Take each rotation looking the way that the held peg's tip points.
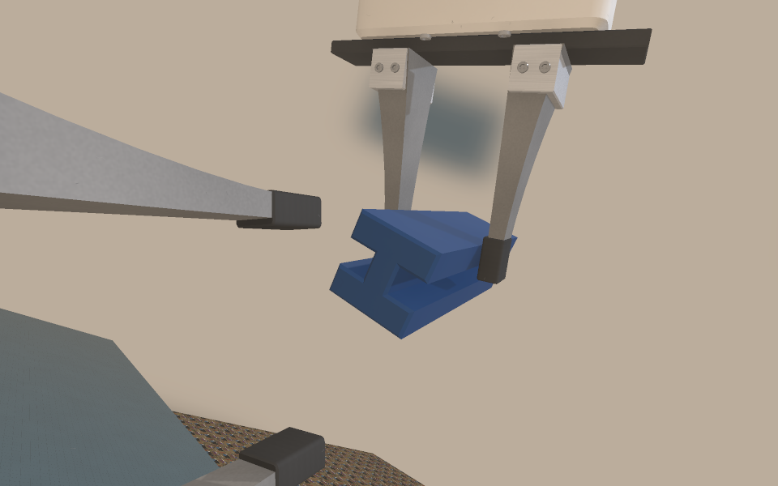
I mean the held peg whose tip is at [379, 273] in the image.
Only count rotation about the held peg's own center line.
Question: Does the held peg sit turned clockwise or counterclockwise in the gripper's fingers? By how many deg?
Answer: 17° counterclockwise
